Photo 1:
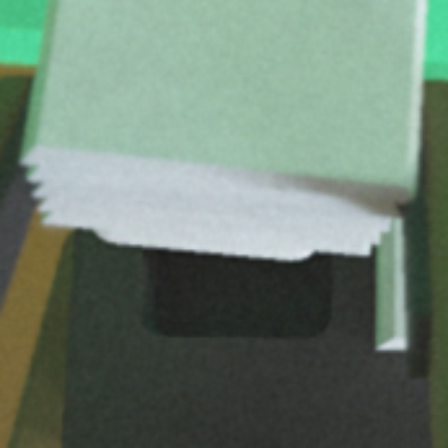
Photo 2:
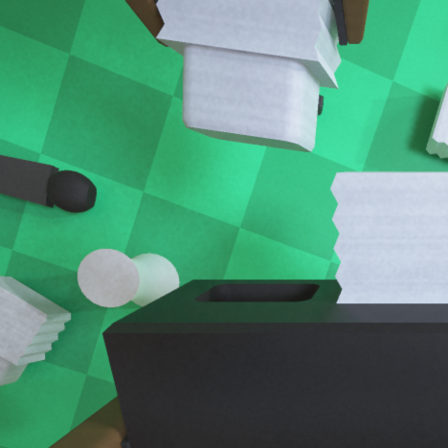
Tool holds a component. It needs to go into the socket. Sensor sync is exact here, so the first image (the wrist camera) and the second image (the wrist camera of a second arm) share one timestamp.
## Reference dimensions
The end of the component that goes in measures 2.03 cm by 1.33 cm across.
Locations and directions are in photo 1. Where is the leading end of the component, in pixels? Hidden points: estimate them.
(211, 179)

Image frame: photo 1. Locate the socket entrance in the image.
(236, 273)

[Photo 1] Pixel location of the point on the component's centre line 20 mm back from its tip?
(224, 115)

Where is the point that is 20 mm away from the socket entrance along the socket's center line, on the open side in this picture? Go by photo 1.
(220, 258)

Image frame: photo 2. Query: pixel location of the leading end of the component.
(251, 140)

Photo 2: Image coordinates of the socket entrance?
(260, 292)

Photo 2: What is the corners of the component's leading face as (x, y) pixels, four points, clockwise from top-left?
(180, 125), (294, 142), (313, 153), (214, 138)

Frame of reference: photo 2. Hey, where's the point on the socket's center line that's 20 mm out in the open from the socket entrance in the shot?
(247, 176)

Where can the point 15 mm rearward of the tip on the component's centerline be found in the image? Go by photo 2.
(256, 45)

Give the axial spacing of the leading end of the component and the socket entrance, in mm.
26

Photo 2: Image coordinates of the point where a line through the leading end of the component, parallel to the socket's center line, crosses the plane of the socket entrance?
(267, 283)

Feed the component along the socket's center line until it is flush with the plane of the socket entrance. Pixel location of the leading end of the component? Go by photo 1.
(234, 213)

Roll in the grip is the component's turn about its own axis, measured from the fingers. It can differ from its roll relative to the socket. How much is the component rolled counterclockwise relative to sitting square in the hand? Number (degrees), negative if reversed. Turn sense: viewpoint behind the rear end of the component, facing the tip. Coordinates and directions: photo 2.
-3

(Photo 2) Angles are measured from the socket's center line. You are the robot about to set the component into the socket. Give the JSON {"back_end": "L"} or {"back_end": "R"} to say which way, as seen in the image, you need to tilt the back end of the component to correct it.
{"back_end": "L"}

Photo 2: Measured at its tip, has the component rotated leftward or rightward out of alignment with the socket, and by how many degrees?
Leftward, 10°

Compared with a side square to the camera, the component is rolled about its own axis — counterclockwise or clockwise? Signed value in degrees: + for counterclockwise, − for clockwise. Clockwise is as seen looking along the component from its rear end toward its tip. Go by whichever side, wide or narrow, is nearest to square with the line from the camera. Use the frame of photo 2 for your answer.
-21

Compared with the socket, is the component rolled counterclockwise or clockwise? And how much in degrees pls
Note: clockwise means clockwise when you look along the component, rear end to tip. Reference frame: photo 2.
4 degrees clockwise

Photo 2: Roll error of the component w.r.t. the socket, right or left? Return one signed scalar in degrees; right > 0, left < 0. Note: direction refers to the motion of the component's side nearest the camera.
-4

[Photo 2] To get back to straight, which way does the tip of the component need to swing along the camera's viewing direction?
Away from the camera

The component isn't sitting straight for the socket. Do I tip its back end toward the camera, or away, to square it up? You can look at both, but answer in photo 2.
Toward

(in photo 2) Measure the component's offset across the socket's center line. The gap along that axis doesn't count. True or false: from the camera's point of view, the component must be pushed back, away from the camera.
False

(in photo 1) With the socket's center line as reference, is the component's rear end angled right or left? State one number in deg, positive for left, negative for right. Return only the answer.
-8

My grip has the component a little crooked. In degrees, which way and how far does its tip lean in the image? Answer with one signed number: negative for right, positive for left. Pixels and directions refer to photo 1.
8°
